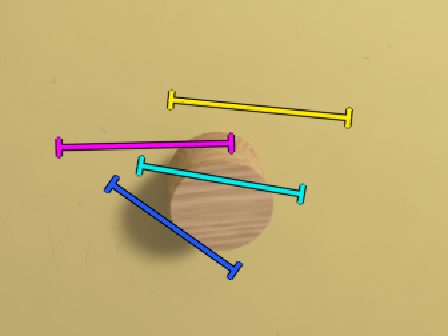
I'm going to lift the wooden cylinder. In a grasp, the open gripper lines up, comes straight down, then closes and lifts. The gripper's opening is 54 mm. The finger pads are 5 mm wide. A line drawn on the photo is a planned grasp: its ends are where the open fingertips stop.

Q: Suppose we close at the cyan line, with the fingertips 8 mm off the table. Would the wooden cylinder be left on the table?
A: No.
